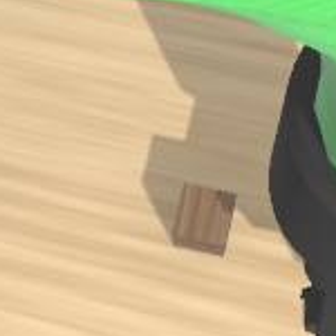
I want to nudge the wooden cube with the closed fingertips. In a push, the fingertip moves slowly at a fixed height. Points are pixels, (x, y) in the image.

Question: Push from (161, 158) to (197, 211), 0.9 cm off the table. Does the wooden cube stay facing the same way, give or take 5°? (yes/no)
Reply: yes
